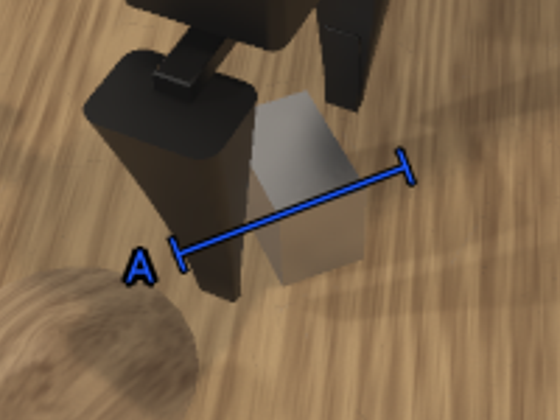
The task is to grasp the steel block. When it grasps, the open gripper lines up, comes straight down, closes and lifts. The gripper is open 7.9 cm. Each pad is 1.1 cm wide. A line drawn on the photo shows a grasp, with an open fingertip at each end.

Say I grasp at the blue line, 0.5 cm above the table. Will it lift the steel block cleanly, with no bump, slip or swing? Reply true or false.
true
